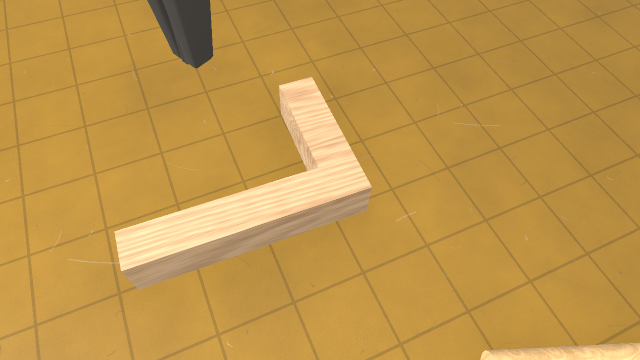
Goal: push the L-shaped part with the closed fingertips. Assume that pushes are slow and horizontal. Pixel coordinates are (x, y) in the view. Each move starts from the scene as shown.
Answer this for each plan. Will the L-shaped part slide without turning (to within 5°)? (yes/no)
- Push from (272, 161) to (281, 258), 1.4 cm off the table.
yes
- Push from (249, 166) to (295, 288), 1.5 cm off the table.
no
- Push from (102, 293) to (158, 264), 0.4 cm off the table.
yes
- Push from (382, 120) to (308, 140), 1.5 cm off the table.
no
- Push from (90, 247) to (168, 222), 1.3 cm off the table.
yes
